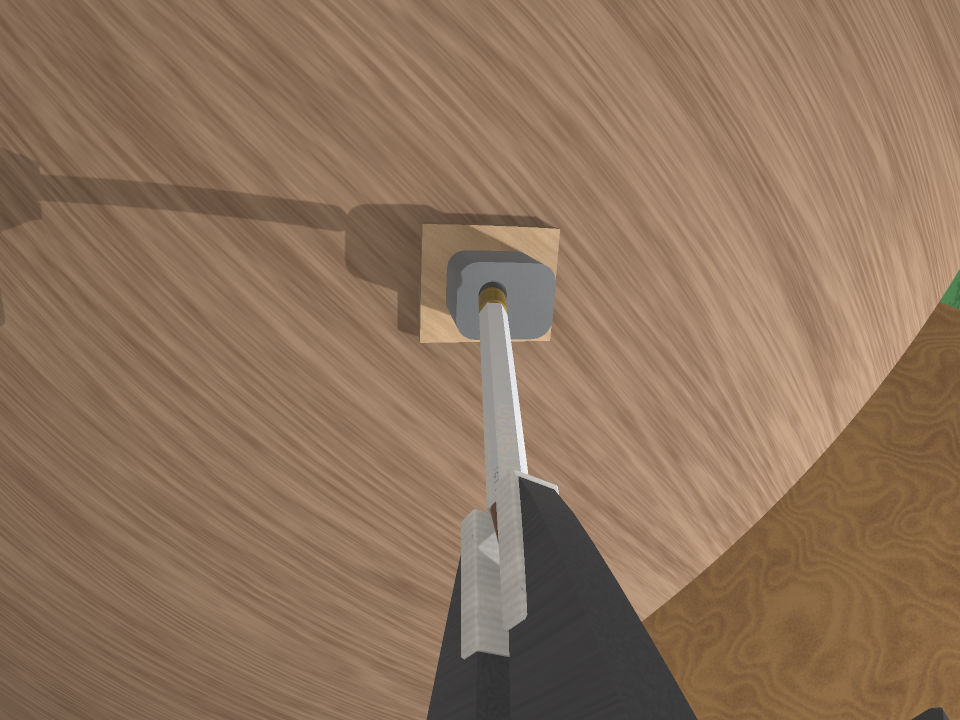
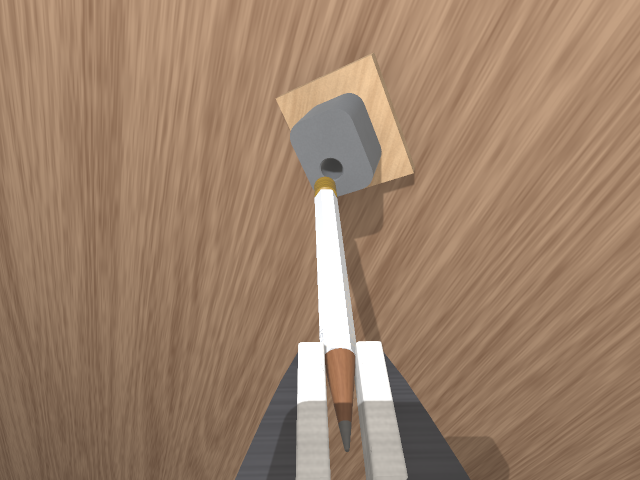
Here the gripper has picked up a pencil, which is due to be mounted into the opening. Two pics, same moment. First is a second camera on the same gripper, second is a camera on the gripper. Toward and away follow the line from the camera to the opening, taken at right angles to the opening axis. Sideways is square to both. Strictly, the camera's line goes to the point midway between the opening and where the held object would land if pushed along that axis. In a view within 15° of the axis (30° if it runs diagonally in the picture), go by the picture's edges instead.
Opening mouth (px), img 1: x=492, y=295
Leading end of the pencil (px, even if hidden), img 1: x=491, y=297
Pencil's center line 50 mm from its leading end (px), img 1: x=500, y=392
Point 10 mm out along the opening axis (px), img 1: x=498, y=302
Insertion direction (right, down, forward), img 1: [-0.20, -0.35, 0.91]
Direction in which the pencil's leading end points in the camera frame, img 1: [-0.02, -0.57, 0.82]
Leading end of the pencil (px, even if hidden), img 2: x=324, y=185
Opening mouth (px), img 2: x=331, y=169
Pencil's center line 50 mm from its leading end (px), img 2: x=331, y=261
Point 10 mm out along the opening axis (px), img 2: x=325, y=179
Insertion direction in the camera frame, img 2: [0.26, -0.51, 0.82]
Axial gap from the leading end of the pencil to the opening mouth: 9.8 mm
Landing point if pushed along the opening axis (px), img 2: x=330, y=175
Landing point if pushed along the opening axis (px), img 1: x=485, y=291
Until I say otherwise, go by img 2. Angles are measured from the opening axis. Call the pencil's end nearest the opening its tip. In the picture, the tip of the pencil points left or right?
left
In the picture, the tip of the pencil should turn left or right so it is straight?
right
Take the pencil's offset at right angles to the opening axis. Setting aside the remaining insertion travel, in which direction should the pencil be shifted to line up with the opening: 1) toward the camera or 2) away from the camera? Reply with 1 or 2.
1
